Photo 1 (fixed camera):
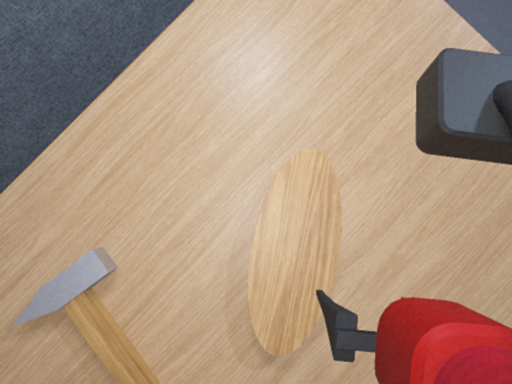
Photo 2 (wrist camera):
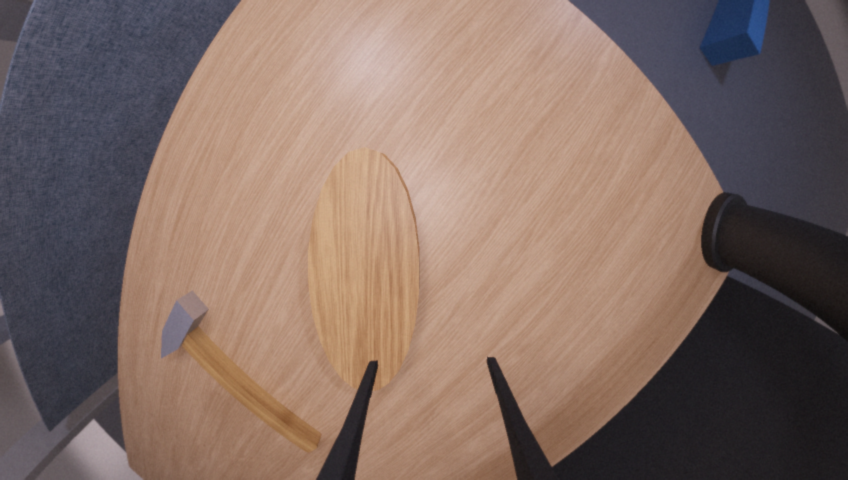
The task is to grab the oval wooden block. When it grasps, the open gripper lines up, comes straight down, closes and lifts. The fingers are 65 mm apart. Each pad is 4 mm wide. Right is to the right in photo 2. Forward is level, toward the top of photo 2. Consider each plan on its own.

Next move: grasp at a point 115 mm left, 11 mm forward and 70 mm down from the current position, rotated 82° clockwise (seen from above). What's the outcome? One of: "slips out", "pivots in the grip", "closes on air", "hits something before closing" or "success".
closes on air

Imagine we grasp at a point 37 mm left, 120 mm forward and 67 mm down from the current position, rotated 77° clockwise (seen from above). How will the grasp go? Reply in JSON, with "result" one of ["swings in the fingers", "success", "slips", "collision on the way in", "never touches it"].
{"result": "collision on the way in"}

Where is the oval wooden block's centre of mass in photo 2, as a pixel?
(364, 282)

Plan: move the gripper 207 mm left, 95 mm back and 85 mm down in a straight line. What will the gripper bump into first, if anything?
The hammer

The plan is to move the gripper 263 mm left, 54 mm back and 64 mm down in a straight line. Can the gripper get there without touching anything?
No

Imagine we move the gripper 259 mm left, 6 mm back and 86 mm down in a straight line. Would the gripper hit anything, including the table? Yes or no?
Yes
